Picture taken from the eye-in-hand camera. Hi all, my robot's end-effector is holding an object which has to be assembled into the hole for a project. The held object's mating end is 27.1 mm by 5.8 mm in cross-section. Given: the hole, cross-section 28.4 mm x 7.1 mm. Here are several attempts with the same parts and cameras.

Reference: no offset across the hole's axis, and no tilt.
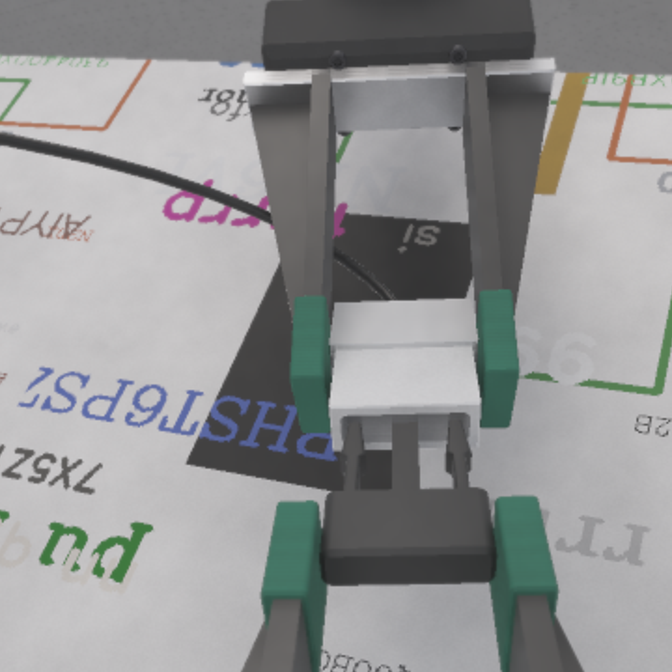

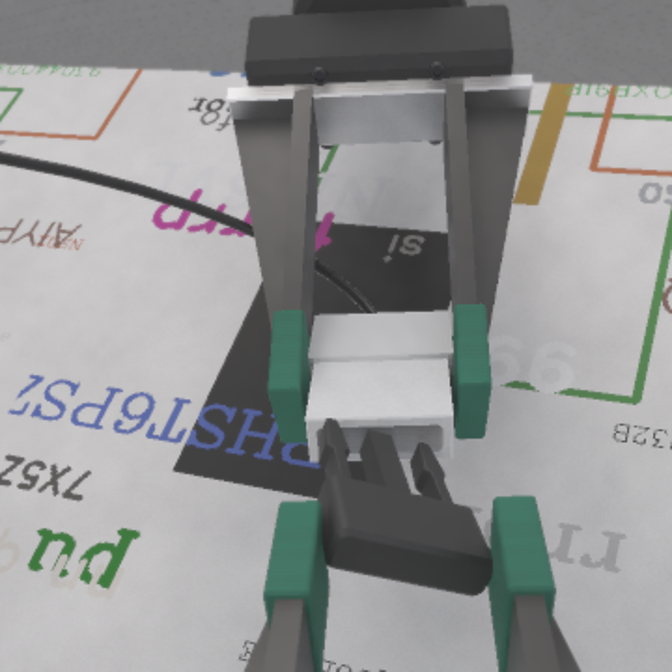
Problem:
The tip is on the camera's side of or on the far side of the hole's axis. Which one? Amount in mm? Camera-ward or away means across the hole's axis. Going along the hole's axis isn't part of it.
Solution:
Camera's side, 2.0 mm
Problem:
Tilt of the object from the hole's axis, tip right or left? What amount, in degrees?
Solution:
Left, 9.8°
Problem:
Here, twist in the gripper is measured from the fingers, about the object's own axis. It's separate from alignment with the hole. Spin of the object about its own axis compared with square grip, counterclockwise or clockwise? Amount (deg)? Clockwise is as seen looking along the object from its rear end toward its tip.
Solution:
Clockwise, 23.1°
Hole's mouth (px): [380, 440]
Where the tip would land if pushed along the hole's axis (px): [375, 432]

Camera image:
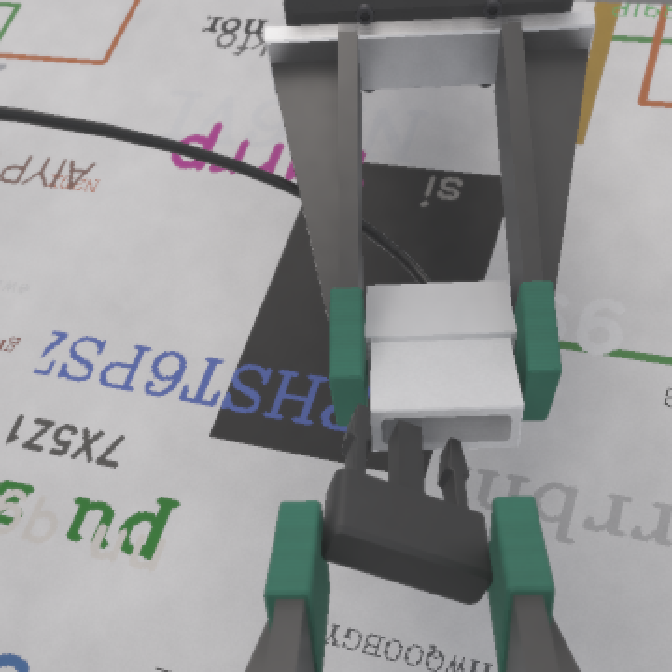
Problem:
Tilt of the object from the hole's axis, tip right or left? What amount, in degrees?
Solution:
0.0°
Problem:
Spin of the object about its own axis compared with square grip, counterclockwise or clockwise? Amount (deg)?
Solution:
Clockwise, 24.3°
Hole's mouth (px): [446, 430]
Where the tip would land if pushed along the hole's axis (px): [404, 429]
